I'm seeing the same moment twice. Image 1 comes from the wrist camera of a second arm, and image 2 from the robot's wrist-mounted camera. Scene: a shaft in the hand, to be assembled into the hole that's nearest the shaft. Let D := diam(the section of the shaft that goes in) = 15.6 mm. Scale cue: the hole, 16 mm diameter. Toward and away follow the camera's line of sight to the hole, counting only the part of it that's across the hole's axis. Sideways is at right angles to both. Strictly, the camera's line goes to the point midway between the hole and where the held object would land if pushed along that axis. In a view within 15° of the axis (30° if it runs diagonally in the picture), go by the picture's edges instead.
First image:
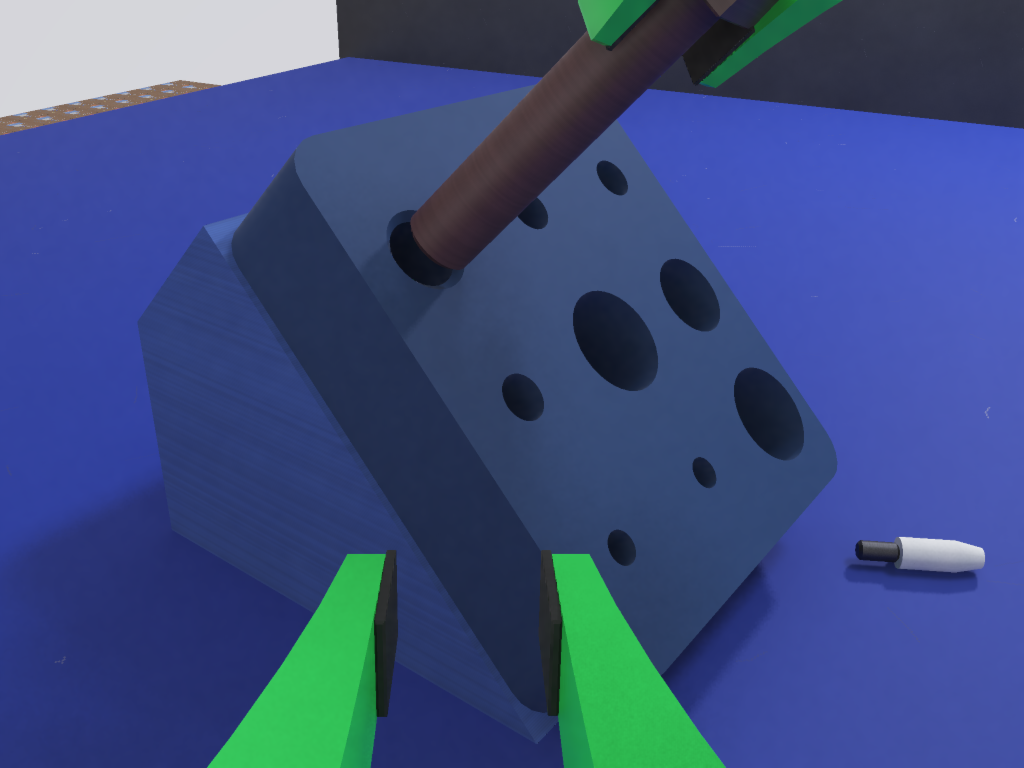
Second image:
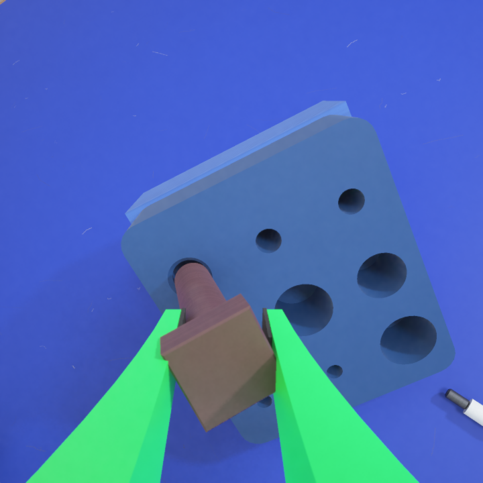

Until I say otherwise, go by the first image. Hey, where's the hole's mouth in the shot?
(426, 249)
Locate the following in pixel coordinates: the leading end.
(435, 245)
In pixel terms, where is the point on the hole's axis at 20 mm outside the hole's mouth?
(478, 198)
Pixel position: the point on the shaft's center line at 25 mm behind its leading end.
(512, 166)
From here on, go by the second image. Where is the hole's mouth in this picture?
(190, 278)
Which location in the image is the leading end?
(192, 279)
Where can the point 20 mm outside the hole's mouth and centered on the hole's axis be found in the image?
(185, 300)
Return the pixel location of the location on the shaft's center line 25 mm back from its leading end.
(198, 295)
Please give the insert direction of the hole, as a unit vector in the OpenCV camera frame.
[-0.03, -0.34, 0.94]
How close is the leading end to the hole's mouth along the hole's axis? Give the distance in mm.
2 mm
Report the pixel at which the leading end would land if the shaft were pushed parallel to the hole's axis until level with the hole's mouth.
(192, 278)
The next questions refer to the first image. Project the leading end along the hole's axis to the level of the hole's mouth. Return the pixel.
(431, 249)
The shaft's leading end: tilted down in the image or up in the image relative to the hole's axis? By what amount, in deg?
1° down
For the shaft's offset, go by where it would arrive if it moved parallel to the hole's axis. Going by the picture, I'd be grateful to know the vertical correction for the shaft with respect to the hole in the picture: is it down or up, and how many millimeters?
Up, 1 mm
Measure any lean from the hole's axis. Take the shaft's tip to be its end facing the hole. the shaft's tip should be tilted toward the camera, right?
no
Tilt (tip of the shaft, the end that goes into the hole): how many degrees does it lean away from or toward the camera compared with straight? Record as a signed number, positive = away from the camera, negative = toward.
-15°
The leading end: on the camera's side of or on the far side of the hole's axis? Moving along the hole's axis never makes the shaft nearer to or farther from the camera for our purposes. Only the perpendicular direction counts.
Far side
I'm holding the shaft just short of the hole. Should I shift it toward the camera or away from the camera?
I should shift it toward the camera.
